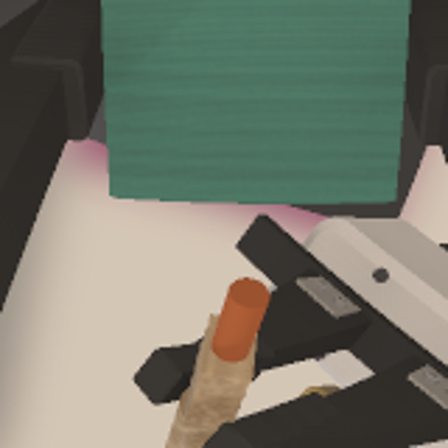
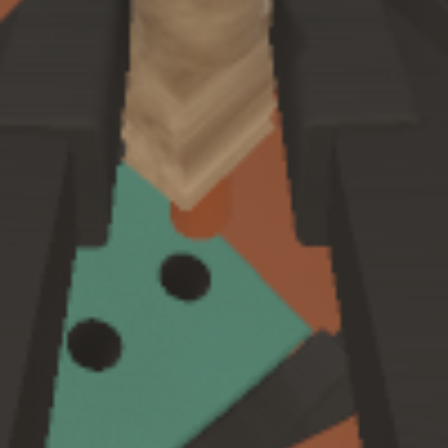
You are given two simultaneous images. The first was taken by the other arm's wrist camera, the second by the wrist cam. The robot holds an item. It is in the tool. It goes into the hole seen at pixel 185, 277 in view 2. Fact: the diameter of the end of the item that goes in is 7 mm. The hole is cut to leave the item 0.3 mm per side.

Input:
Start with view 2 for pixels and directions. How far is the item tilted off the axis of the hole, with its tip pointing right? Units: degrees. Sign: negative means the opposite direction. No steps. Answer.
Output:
18
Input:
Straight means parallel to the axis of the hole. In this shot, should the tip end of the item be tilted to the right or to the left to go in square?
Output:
It should be tilted to the left.
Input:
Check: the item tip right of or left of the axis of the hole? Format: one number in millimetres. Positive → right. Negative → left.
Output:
-6.8
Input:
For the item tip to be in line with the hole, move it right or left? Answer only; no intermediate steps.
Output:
Right
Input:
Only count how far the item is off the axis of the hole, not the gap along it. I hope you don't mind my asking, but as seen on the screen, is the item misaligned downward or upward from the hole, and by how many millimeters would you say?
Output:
Downward, 5.2 mm
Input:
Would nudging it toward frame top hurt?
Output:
No
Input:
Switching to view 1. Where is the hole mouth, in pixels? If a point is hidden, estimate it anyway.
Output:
(258, 173)
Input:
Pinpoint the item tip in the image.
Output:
(249, 292)
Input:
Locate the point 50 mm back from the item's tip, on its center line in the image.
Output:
(200, 428)
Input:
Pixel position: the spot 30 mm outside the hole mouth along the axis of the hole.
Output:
(255, 335)
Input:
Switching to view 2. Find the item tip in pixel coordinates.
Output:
(200, 215)
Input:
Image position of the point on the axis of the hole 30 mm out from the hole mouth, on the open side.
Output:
(260, 174)
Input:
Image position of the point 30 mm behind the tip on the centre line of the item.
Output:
(198, 76)
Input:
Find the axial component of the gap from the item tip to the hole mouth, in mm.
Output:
27.4 mm
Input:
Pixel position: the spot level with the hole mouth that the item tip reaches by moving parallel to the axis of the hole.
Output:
(137, 304)
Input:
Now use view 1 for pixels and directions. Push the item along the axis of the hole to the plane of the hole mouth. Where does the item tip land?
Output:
(251, 147)
